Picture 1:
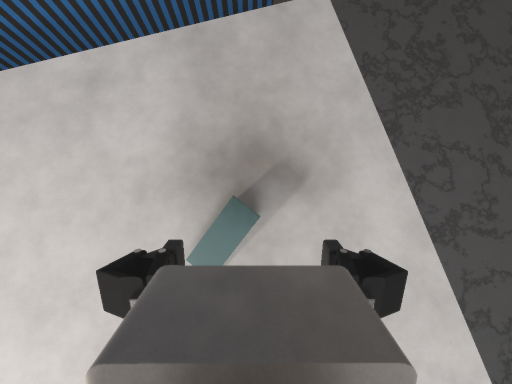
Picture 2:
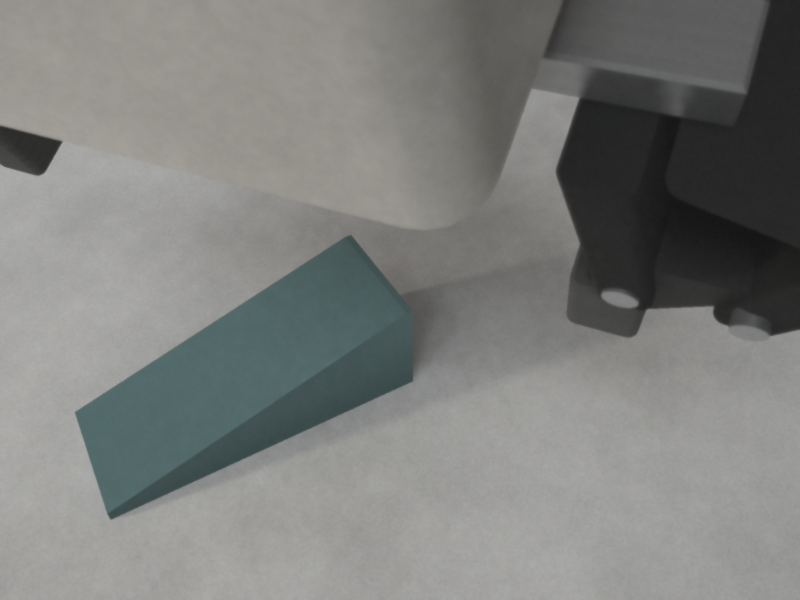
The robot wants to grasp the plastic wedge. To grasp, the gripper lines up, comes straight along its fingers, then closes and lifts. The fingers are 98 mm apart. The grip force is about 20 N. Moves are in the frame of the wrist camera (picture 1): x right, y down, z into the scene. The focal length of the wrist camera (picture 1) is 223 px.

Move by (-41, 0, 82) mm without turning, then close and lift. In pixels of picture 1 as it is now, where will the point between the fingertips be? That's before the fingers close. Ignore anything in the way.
(215, 234)

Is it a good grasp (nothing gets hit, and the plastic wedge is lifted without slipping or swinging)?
Yes
